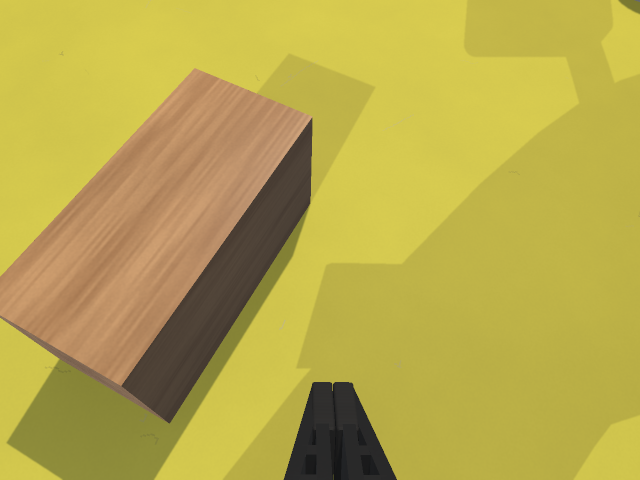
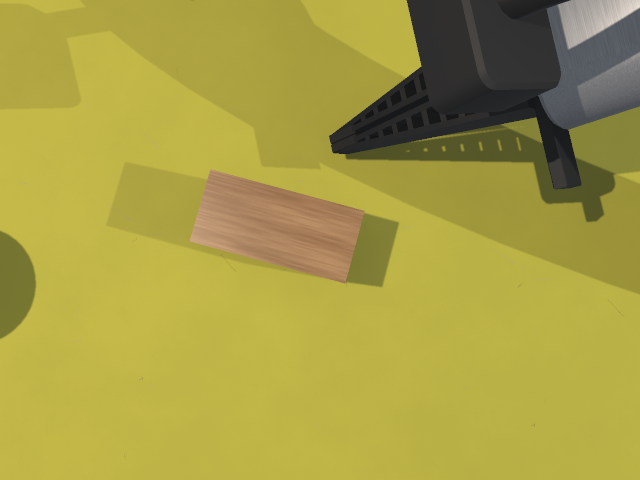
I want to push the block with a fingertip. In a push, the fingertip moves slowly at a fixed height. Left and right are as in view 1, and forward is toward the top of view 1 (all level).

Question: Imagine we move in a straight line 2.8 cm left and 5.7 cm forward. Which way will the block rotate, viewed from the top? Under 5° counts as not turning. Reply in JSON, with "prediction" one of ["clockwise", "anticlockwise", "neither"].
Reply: {"prediction": "anticlockwise"}

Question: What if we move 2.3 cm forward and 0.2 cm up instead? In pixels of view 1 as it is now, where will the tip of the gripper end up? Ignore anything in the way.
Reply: (331, 328)

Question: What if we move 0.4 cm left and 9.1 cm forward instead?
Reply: (317, 154)
